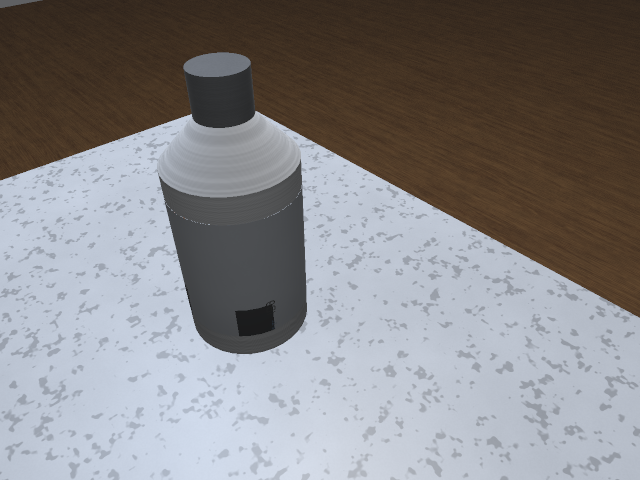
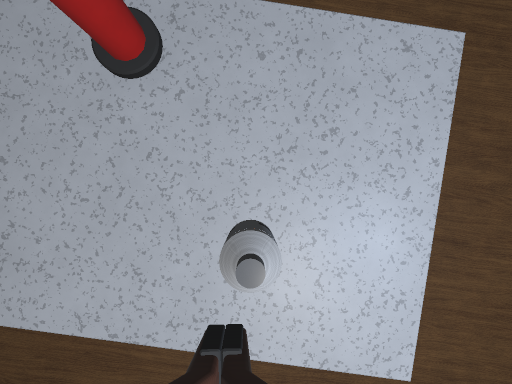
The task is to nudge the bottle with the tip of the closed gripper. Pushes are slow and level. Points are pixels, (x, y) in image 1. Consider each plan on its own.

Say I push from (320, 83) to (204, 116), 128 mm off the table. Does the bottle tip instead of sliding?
Yes

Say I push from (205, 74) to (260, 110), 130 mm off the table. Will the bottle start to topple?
Yes
